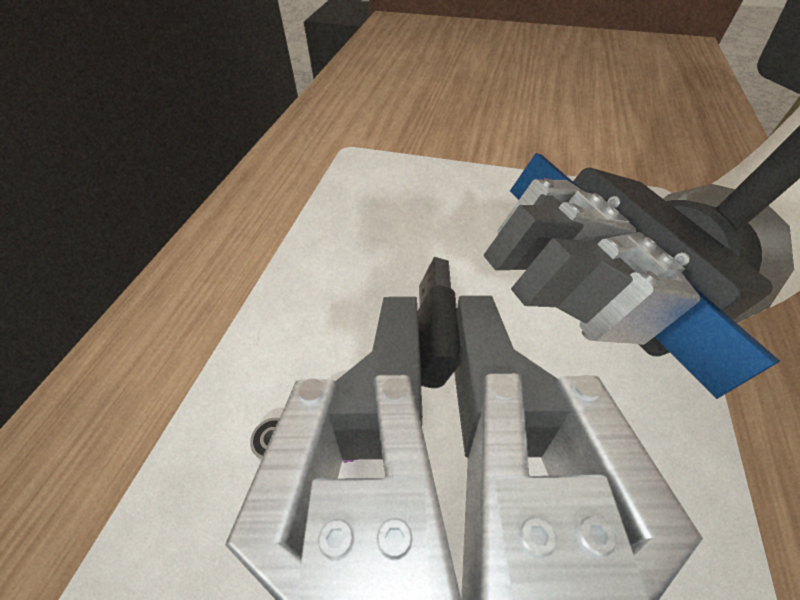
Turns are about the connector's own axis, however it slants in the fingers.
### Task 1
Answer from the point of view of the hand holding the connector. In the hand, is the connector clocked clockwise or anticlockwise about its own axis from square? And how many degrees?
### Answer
Clockwise, 19 degrees
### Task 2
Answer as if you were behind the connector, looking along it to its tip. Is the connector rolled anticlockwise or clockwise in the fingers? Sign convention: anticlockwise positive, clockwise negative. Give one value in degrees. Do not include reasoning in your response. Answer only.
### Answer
-19
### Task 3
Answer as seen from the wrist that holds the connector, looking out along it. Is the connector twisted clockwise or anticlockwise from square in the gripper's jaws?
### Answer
Clockwise
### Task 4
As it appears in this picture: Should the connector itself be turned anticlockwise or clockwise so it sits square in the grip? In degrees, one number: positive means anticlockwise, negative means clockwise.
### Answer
19
